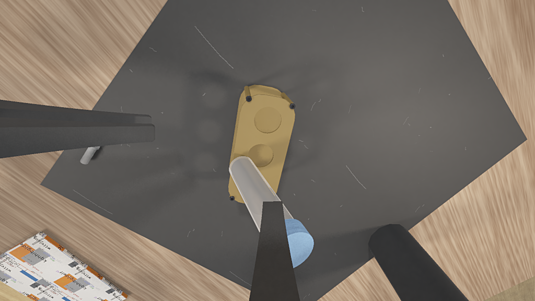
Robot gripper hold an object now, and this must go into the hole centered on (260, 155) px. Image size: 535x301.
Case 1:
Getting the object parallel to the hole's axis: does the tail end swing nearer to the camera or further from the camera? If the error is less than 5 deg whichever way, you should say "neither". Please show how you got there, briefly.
Tip at [241, 167]
50 mm back along its center line: [259, 196]
If it were straight, that would be at [242, 198]
The difference has a component of 2.1 px further from the camera
At about 1.08 px/mm, that's 2.1 / 1.08 = 1.9 mm
Its tail end leans asin(1.9 / 50) = 2° that way, so its tip points nearer to the camera
Answer: neither

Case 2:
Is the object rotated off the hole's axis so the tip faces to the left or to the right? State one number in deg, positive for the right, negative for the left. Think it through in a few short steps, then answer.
Tip at [241, 167]
50 mm back along its center line: [259, 196]
If it were straight, that would be at [242, 198]
The difference has a component of 16.8 px to the right
At about 1.3 px/mm, that's 16.8 / 1.3 = 12.9 mm
Its tail end leans asin(12.9 / 50) = 15° that way, so its tip points to the left
Answer: -15

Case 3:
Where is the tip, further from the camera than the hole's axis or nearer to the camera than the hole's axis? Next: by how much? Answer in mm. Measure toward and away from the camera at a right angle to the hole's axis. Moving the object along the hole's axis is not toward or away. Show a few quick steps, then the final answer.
Tip at [241, 167], hole at [260, 155]
Gap along the axis ≈ 3.8 mm
Pushed straight in, it lands at [241, 165]
Its miss has a component of 6.8 px further from the camera
Scale that way ≈ 0.93 px/mm
Offset = 6.8 / 0.93 = 7.3 mm
Answer: further, 7.3 mm
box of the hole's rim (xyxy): [247, 144, 273, 167]
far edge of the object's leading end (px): [242, 176]
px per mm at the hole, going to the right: 1.0
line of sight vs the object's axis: 33 deg
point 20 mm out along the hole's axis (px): [262, 165]
